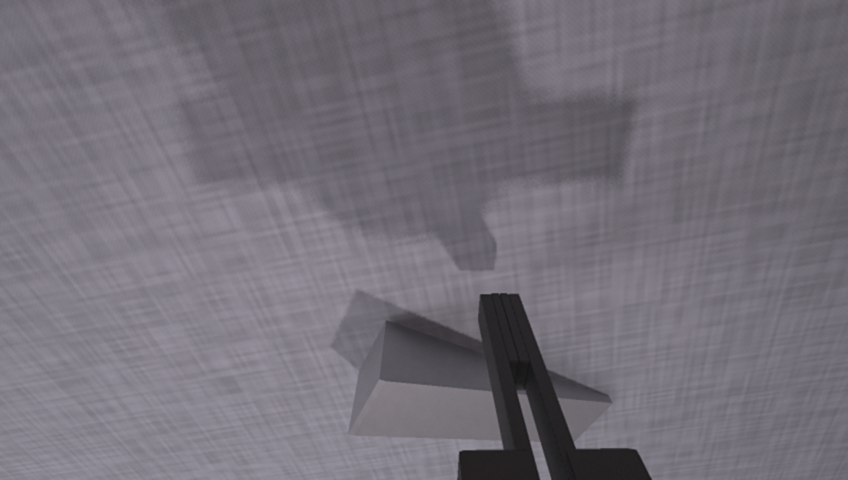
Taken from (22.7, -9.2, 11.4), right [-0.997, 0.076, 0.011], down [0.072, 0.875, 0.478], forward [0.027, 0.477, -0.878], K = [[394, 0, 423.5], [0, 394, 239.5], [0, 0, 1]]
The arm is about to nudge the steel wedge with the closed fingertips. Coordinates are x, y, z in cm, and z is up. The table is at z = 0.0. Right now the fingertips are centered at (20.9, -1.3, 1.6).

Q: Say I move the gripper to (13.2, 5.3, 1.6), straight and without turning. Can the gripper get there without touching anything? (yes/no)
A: yes
